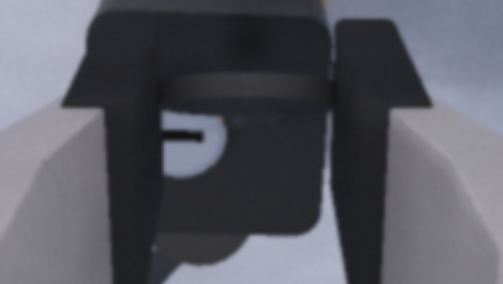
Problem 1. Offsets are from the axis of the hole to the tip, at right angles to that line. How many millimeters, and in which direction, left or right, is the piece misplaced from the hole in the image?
12 mm, right
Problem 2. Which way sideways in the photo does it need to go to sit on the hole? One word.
left
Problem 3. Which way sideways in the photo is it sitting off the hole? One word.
right
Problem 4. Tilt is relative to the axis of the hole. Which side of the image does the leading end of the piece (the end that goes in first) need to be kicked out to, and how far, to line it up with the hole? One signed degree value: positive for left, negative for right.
3°
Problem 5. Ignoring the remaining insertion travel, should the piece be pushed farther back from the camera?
Yes.
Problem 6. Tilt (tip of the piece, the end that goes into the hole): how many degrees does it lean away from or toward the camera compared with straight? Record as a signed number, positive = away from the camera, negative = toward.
29°
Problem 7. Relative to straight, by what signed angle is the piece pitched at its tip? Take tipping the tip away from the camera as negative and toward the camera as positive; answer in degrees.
-29°
